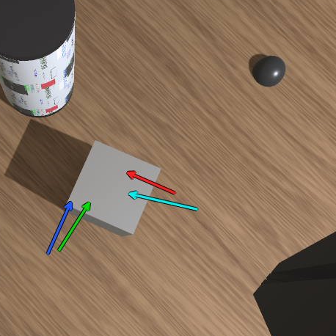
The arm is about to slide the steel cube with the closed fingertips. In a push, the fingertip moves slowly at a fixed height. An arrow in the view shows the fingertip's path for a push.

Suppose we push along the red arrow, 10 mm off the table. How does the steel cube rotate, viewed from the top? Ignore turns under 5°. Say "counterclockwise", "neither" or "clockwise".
counterclockwise
